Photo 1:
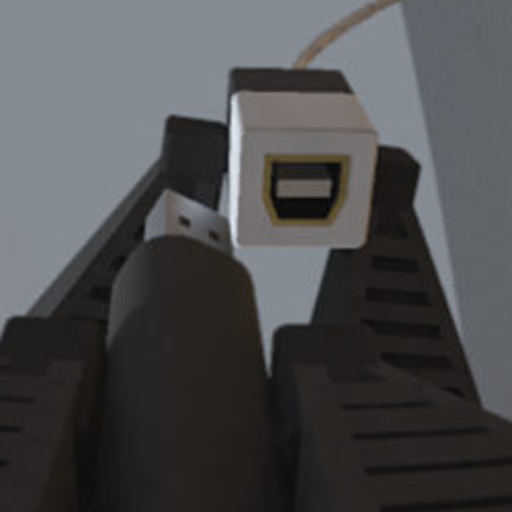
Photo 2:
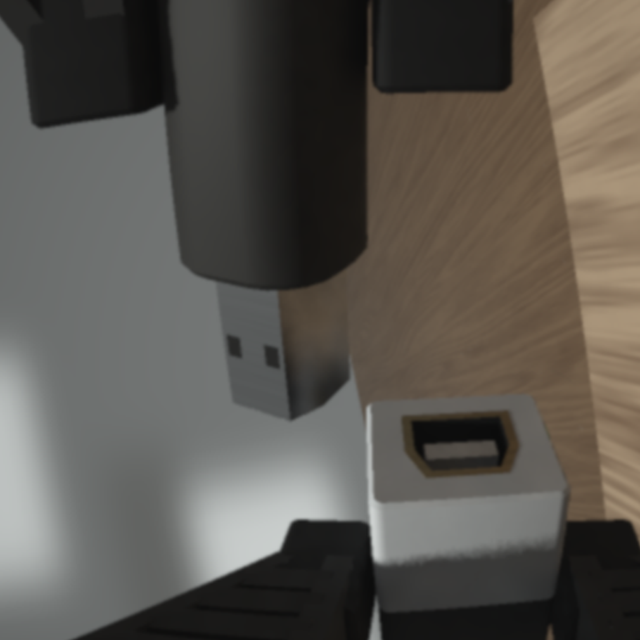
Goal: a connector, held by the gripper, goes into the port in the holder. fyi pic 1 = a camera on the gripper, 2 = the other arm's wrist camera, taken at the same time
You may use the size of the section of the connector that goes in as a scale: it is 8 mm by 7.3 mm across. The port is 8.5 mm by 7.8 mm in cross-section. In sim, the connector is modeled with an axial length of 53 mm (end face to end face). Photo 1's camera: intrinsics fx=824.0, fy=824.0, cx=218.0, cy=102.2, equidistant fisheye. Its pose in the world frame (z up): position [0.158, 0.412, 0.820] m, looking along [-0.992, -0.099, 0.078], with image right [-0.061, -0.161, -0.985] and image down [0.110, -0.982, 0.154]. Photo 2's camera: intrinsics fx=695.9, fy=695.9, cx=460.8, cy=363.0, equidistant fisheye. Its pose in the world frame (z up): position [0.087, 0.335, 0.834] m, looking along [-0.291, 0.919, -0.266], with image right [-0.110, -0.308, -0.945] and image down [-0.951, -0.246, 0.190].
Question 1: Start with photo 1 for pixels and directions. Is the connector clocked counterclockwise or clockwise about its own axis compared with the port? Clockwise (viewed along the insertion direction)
Clockwise

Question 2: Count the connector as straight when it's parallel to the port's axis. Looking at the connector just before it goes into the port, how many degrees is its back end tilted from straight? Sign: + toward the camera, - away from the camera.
-2°

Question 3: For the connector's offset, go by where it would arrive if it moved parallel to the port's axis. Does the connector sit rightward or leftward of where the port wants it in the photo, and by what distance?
Leftward, 15 mm

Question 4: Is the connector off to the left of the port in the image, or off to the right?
It's off to the left.

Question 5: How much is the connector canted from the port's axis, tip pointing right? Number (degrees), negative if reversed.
-1

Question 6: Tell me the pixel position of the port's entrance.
(304, 191)

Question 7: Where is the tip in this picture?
(181, 227)

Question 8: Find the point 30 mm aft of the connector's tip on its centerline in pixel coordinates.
(186, 413)

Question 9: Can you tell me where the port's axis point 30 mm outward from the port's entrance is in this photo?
(347, 338)

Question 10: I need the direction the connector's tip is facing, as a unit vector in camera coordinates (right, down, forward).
[-0.05, -0.37, 0.93]

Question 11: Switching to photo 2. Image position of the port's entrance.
(461, 442)

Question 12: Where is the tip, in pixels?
(286, 391)

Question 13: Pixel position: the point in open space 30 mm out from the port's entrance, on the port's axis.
(469, 96)

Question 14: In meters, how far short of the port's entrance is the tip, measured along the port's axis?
0.007 m

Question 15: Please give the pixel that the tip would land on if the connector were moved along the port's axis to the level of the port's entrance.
(295, 459)

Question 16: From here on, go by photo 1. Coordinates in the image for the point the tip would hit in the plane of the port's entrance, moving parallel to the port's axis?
(182, 199)

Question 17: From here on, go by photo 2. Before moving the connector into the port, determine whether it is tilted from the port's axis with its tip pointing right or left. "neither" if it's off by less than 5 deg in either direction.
neither
